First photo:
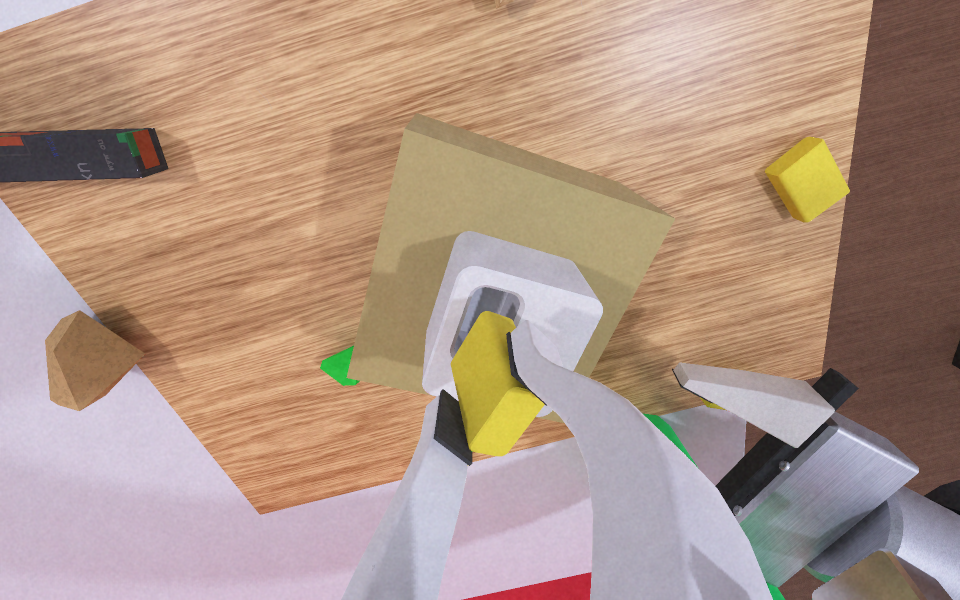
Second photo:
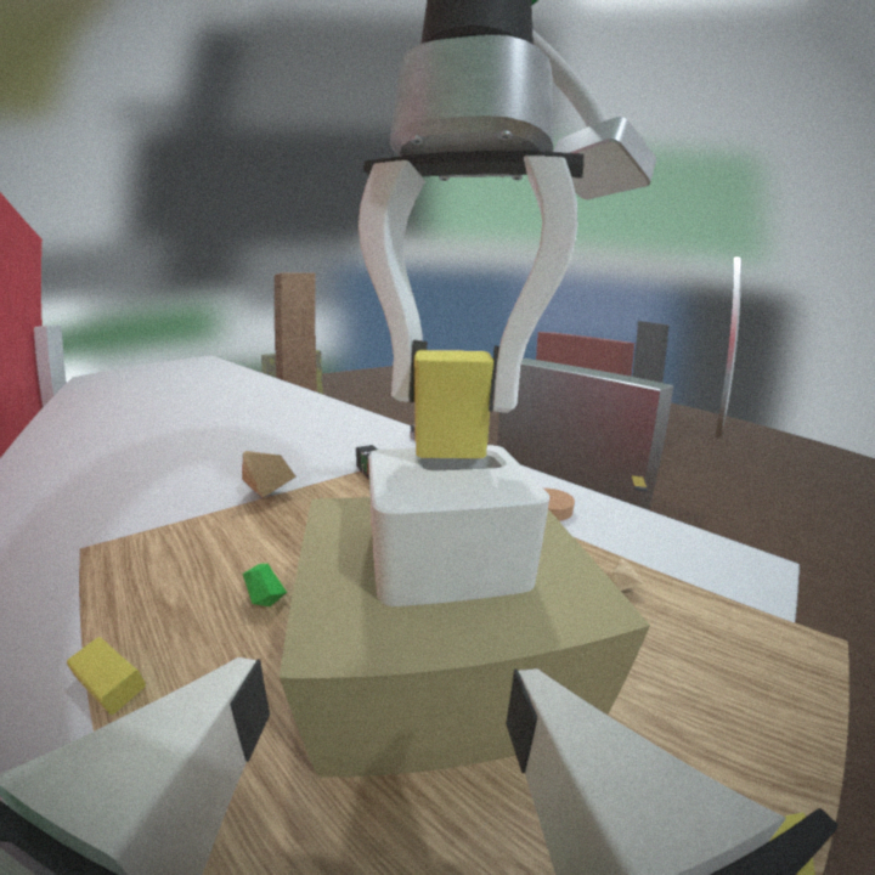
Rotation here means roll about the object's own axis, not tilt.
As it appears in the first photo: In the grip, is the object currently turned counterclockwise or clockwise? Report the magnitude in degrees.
counterclockwise, 17 degrees

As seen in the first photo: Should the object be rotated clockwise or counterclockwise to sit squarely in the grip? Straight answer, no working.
clockwise

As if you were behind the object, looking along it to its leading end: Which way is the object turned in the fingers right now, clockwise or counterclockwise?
counterclockwise

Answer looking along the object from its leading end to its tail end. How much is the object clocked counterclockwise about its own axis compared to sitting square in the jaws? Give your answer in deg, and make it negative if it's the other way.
-17
